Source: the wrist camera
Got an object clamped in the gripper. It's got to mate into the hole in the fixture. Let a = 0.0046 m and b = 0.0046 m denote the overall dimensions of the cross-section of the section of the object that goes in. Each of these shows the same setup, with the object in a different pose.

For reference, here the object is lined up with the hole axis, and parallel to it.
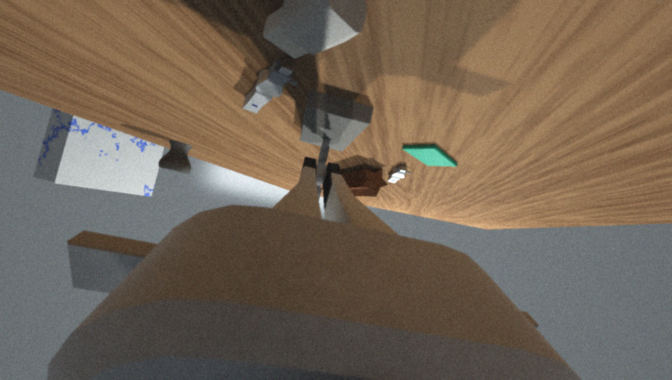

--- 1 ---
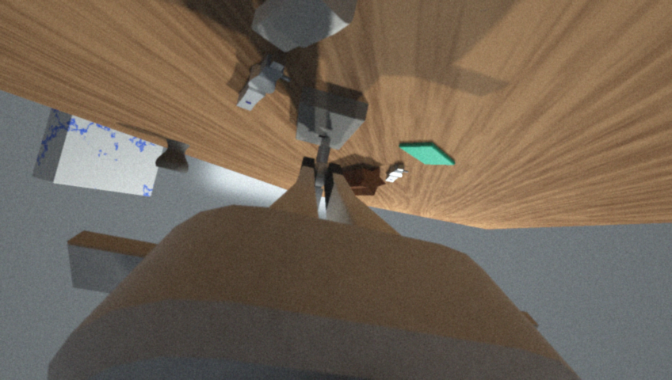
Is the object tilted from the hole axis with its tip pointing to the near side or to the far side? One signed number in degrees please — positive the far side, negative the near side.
-5

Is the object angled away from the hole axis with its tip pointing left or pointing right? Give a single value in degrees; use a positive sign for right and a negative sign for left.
-1

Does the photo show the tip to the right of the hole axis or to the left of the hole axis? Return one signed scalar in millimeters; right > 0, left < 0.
3
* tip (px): (326, 138)
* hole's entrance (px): (322, 136)
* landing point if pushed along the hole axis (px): (326, 137)
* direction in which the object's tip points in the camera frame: [0.21, -0.98, -0.03]
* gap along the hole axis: 0 mm

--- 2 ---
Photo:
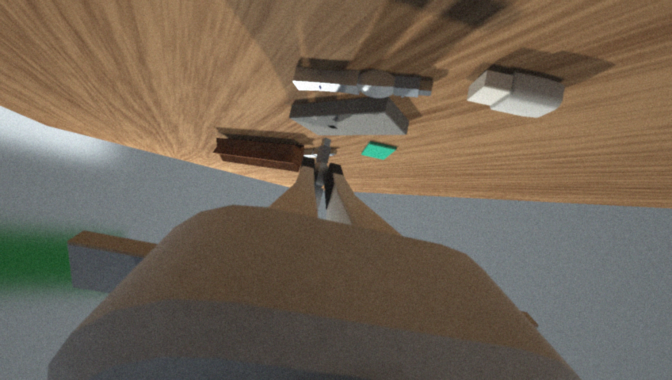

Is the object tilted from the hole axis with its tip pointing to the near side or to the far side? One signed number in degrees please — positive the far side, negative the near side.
0

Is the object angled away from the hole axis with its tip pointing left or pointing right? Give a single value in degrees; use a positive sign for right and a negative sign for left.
0

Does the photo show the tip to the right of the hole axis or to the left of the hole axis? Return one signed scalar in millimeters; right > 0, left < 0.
-2
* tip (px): (326, 138)
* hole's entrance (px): (332, 127)
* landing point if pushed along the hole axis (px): (329, 125)
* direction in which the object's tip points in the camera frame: [0.21, -0.98, 0.06]
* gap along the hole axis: 10 mm

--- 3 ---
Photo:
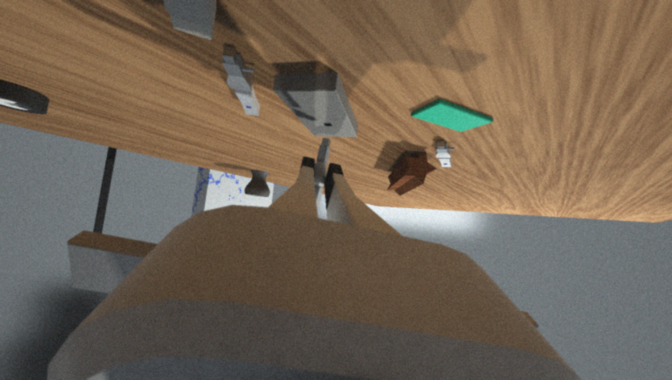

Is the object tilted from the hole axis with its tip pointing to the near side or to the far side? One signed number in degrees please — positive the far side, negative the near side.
-1

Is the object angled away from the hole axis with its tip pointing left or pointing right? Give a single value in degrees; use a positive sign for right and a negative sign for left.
6

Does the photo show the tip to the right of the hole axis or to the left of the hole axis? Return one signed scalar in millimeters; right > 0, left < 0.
0
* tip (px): (326, 139)
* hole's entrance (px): (327, 124)
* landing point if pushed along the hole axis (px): (328, 125)
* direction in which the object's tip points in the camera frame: [0.21, -0.98, 0.06]
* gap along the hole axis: 10 mm

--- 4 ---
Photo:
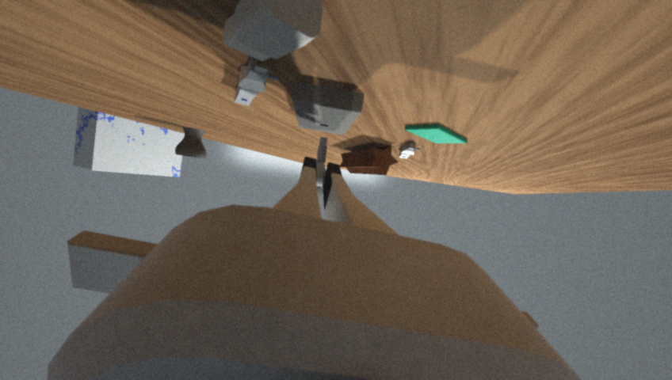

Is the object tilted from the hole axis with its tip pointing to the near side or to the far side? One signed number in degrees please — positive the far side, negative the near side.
0

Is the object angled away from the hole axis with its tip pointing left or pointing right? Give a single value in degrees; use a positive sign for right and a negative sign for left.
-1

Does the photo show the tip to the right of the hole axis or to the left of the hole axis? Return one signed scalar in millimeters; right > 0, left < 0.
1
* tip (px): (323, 137)
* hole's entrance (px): (324, 125)
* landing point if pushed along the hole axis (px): (325, 126)
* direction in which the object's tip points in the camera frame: [0.13, -0.99, -0.08]
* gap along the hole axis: 8 mm

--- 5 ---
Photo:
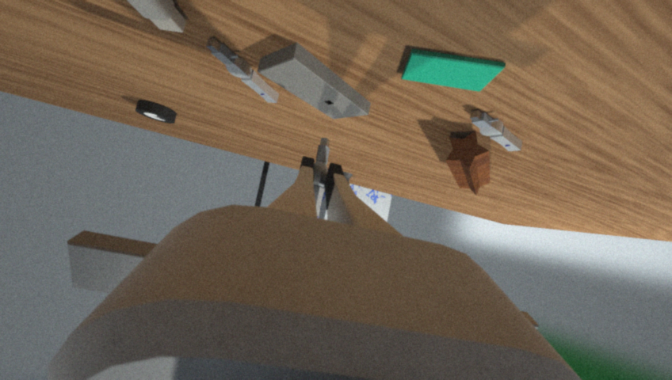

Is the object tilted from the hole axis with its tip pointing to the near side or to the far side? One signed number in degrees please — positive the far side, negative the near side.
1

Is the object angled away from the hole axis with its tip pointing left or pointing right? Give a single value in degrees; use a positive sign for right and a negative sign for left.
-2

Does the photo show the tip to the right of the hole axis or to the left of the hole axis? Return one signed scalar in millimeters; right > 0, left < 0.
3
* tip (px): (325, 138)
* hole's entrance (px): (328, 102)
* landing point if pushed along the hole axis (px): (332, 102)
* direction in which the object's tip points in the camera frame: [0.17, -0.98, 0.09]
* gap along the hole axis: 26 mm

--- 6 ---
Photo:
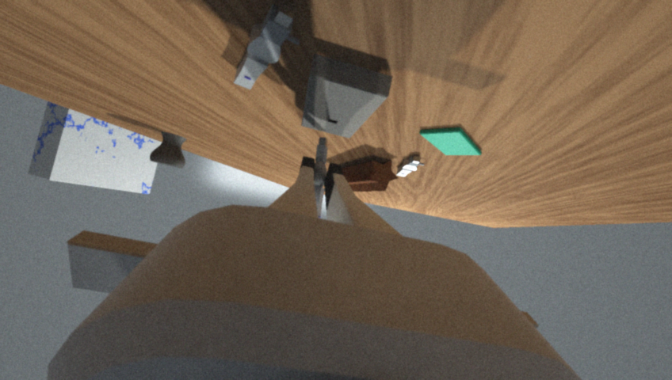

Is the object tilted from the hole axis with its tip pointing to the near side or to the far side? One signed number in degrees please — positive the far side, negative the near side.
0

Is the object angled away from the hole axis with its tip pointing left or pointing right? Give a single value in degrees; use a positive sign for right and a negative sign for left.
-6

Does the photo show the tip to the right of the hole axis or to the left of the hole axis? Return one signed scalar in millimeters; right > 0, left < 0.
-4
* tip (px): (323, 138)
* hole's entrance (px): (332, 121)
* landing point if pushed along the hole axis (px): (324, 132)
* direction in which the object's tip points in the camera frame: [0.11, -0.99, 0.04]
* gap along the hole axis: 4 mm
